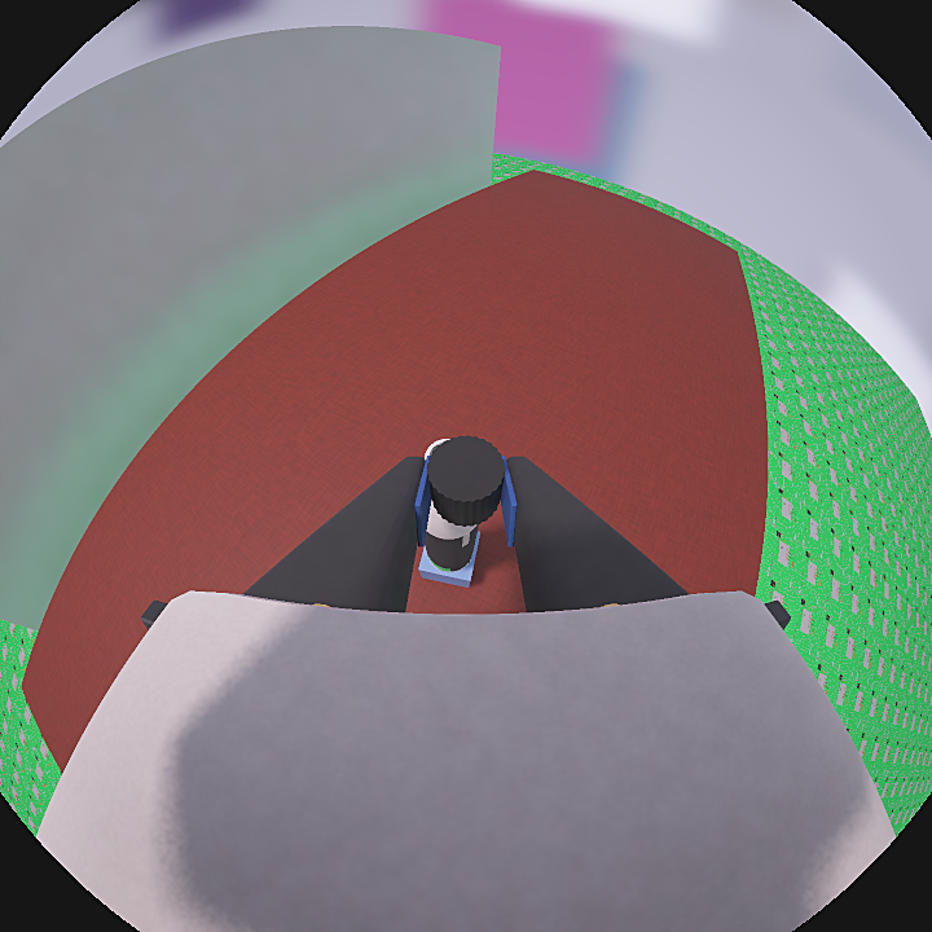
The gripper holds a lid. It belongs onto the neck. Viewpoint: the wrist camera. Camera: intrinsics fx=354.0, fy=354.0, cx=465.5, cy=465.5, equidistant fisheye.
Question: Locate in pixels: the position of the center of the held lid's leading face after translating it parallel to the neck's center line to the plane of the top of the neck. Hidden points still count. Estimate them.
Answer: (465, 499)
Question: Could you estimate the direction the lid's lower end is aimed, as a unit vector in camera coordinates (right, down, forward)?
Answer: [0.00, 0.54, 0.84]
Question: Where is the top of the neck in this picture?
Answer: (447, 457)
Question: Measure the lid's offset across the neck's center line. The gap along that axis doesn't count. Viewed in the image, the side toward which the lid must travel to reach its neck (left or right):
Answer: Left
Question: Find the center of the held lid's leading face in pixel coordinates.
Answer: (466, 495)
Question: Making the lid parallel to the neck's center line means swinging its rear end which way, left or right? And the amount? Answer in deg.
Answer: right, 2 degrees
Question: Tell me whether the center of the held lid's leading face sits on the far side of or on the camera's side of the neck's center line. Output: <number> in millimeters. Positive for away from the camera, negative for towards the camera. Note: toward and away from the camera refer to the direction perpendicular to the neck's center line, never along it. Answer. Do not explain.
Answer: -15
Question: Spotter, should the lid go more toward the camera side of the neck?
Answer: No
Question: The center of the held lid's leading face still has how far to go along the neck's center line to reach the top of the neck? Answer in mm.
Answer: 3 mm
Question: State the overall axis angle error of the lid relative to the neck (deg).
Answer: 4 degrees
